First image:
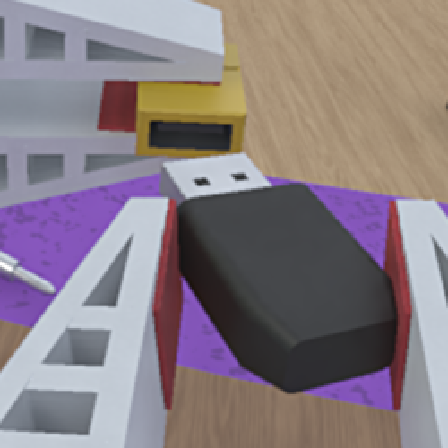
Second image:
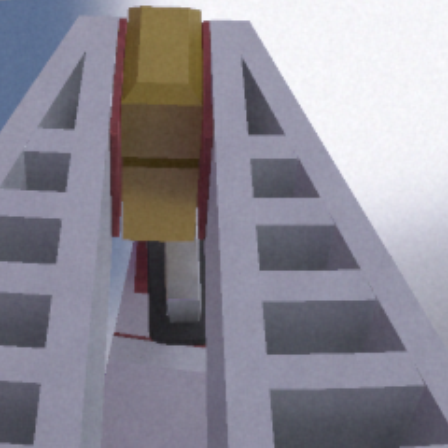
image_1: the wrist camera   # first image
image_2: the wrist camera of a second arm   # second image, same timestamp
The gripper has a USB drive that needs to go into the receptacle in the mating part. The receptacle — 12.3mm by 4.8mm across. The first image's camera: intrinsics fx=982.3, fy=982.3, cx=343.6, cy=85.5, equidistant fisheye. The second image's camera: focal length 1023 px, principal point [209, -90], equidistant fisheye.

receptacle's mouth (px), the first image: [190, 135]
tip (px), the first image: [201, 171]
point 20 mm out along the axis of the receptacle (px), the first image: [194, 218]
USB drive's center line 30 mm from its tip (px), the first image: [307, 310]
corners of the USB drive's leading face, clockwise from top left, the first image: [160, 162], [244, 152], [240, 180], [158, 191]
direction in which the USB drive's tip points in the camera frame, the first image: [-0.49, -0.44, 0.75]
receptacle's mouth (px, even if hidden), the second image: [159, 193]
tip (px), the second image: [181, 257]
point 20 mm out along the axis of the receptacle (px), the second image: [157, 289]
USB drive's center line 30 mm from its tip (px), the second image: [183, 314]
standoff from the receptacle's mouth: 13.8 mm
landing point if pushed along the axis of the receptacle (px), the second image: [185, 188]
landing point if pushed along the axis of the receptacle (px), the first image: [198, 117]
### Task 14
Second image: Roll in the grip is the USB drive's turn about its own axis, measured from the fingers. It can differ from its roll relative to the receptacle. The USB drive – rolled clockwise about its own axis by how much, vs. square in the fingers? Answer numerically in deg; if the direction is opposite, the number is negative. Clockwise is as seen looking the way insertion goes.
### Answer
9
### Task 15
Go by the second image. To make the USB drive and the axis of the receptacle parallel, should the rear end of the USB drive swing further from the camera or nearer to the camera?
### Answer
nearer
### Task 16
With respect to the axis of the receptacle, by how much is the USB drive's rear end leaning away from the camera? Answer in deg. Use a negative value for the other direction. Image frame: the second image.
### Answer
20
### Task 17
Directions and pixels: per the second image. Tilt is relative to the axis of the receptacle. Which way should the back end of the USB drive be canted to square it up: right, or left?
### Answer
It should be canted left.
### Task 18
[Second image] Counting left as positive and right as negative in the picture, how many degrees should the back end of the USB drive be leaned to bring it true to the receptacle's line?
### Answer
2°
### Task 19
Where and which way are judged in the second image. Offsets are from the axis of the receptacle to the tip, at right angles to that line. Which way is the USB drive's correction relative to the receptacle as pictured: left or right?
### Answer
Left
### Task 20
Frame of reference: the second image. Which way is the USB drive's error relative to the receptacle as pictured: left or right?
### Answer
Right
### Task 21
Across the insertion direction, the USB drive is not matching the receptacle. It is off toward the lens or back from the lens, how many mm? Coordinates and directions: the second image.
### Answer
Back from the lens, 1.0 mm.
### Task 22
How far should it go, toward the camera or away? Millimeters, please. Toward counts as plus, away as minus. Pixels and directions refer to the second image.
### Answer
+1.0 mm
